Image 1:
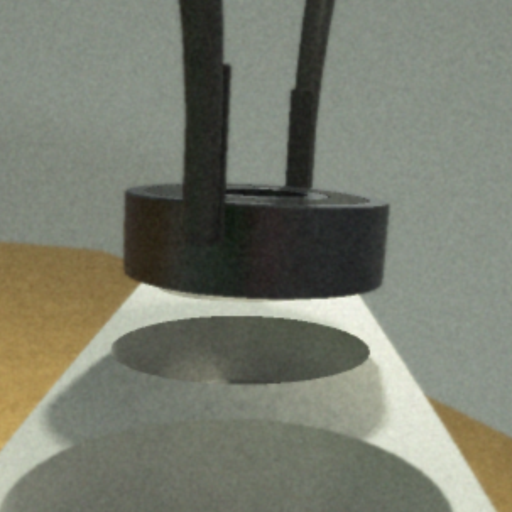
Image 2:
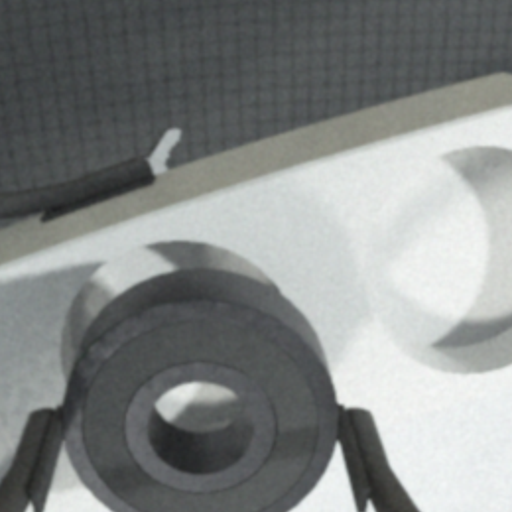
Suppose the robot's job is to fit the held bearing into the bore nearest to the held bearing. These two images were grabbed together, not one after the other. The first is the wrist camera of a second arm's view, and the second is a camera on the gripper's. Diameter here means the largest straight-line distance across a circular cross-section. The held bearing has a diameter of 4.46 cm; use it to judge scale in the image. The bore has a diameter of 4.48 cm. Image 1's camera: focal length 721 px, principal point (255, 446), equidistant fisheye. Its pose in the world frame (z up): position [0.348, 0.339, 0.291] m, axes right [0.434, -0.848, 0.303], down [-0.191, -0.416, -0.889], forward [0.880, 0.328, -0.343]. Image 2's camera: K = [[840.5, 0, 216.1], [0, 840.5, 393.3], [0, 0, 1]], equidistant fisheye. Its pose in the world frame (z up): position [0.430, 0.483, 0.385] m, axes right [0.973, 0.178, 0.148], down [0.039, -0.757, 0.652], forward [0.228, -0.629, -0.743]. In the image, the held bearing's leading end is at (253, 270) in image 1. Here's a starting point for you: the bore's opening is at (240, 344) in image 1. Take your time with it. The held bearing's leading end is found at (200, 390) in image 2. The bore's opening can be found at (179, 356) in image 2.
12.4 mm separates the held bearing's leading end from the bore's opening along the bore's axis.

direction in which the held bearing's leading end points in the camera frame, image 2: [-0.01, -0.47, 0.88]
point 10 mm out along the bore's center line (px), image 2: (179, 379)
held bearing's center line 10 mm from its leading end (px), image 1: (256, 213)

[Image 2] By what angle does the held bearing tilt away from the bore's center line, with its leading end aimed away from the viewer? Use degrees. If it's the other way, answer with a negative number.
-2

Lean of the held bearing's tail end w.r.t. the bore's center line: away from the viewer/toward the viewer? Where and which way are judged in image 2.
away
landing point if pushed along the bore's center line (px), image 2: (200, 361)
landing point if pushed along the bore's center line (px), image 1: (252, 339)
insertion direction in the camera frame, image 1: [-0.02, 0.92, 0.39]
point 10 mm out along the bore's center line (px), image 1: (241, 287)

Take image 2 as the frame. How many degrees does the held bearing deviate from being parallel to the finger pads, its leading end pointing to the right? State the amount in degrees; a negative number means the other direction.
0

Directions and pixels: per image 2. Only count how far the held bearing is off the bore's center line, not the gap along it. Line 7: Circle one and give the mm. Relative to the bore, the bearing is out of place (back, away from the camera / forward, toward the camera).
Back, away from the camera, 1 mm

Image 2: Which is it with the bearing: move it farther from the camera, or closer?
Move it closer to the camera, 1 mm.
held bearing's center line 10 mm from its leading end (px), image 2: (200, 418)

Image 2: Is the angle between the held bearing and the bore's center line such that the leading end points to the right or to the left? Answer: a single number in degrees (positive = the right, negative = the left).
+1

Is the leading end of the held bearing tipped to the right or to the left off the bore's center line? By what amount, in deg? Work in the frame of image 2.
right, 1 degree

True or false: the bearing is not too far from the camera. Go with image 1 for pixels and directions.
False
